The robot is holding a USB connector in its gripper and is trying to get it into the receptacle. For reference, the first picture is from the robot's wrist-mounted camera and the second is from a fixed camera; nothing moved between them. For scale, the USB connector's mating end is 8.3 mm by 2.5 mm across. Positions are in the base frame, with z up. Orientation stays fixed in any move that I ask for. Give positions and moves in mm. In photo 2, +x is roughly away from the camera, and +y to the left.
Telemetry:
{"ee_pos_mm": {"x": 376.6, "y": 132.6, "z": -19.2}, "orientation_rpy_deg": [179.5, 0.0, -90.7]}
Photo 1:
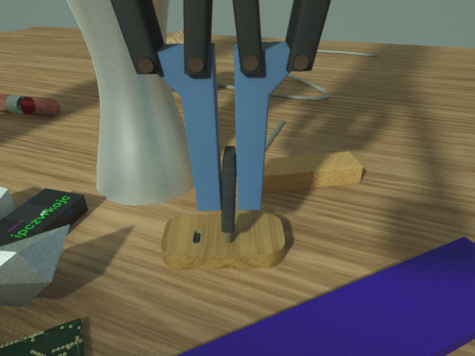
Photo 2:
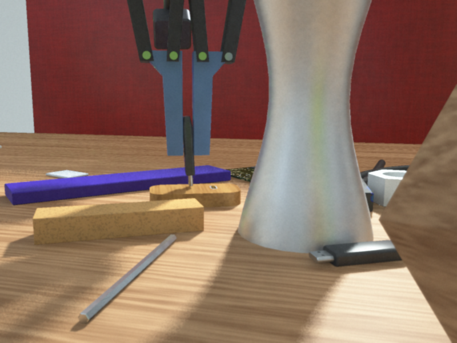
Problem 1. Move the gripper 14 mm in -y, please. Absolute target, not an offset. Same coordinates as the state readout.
{"x": 376.6, "y": 118.6, "z": -19.2}
